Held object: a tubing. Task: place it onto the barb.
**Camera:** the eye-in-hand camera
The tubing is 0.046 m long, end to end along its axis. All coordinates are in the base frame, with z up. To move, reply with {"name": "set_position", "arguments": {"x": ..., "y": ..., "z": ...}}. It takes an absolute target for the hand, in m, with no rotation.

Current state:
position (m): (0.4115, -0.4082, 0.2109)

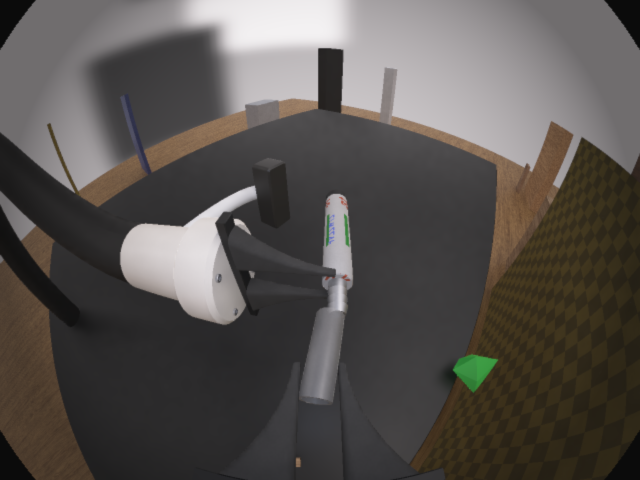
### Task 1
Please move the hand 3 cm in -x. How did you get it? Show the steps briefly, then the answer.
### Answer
Now at (0.4115, -0.4082, 0.2109)
Move by (-0.0300, 0.0000, 0.0000)
x: 0.4115 - 0.0300 = 0.3815
y: -0.4082 + 0.0000 = -0.4082
z: 0.2109 + 0.0000 = 0.2109
=> {"name": "set_position", "arguments": {"x": 0.3815, "y": -0.4082, "z": 0.2109}}
